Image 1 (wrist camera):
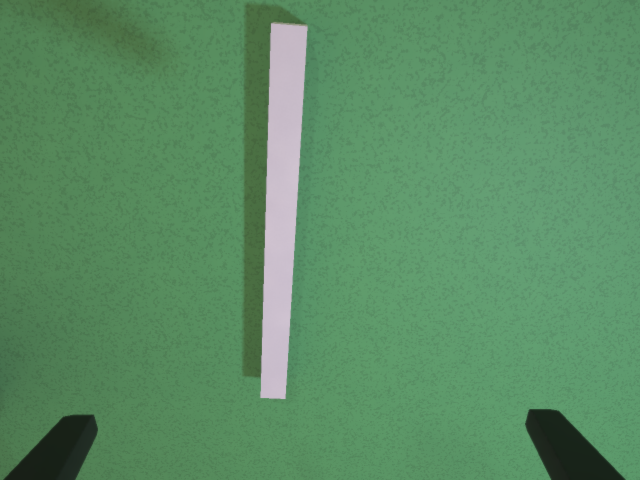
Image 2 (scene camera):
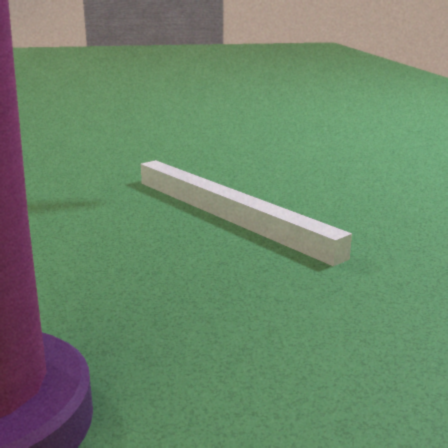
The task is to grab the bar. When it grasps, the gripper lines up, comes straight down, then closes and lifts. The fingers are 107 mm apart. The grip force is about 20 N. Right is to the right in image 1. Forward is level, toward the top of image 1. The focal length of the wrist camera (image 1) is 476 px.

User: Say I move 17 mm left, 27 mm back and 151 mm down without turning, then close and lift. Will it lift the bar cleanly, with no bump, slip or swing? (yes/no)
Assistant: yes

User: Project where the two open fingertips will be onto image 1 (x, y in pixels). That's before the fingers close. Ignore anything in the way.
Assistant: [185, 243] and [377, 241]

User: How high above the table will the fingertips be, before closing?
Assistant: 14 mm

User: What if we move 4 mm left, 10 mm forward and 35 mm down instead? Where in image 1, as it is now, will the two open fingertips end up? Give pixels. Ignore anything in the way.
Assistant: [124, 307] and [474, 304]

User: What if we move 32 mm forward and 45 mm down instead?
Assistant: [134, 227] and [486, 225]

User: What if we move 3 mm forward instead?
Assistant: [93, 413] and [529, 408]
